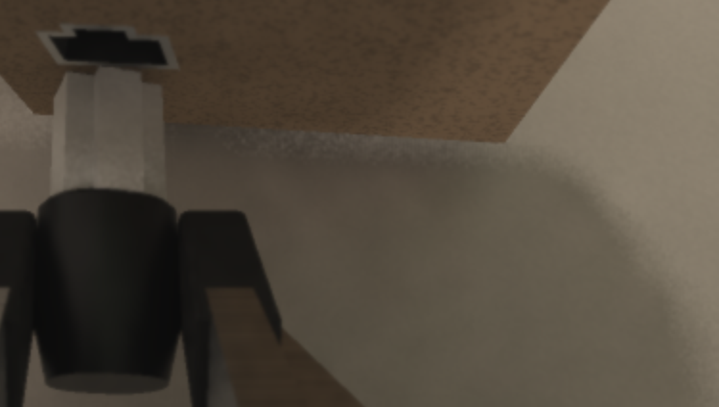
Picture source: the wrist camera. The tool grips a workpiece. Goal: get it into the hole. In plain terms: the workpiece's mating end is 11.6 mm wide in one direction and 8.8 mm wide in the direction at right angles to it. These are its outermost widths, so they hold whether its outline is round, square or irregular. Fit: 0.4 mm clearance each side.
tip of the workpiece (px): x=107, y=89
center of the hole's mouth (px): x=109, y=50
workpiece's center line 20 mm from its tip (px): x=107, y=254
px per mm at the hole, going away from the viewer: 3.2
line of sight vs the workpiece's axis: 61.1°
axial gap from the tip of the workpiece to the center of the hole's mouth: 0.0017 m
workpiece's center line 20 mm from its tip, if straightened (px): x=84, y=260
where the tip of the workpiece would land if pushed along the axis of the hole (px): x=109, y=76

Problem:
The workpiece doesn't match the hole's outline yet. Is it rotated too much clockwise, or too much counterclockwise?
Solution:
It's rotated too much clockwise.

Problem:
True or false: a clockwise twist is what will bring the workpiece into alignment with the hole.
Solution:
False

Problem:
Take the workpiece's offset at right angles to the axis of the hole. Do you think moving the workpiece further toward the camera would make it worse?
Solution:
No

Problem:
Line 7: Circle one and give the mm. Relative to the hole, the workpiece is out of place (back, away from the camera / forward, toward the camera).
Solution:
Back, away from the camera, 8.7 mm

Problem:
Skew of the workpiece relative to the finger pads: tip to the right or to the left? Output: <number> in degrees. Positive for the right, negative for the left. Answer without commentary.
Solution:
0.0

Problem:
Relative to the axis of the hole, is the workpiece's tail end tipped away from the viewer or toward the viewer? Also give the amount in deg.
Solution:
toward, 10.5°

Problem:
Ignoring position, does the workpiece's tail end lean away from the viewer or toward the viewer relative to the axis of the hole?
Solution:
toward
